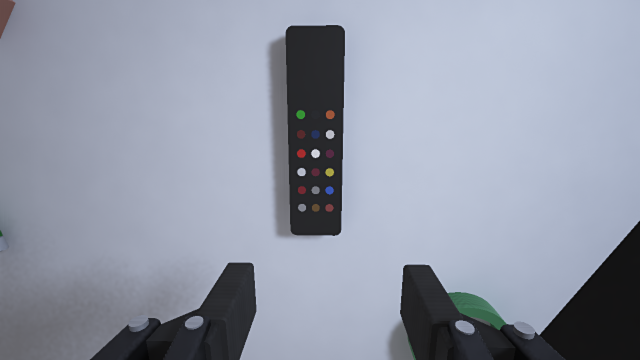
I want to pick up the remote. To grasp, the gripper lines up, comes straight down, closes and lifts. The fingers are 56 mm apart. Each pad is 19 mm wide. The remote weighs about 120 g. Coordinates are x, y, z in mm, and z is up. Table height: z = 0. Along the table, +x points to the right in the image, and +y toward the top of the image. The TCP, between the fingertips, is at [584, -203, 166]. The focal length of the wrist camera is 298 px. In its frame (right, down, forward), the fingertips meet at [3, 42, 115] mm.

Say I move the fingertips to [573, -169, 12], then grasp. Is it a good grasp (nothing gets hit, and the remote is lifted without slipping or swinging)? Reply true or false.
true
